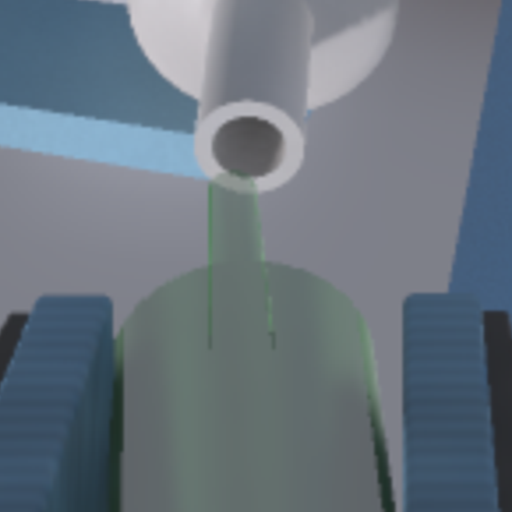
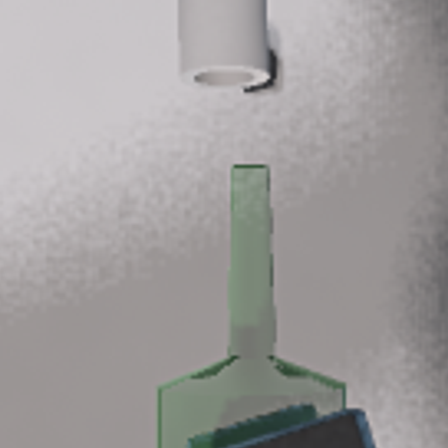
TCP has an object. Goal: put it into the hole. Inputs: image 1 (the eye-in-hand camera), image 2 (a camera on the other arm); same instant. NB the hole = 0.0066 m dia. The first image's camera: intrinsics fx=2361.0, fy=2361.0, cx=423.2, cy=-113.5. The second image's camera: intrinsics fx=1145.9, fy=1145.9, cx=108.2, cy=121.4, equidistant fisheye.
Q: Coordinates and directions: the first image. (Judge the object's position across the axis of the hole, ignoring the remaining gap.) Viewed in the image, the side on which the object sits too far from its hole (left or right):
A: Left
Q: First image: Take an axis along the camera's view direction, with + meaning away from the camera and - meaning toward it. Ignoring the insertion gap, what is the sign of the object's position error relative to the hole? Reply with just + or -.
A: -
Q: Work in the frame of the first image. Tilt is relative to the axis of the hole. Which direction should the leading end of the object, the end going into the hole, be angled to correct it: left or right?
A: right
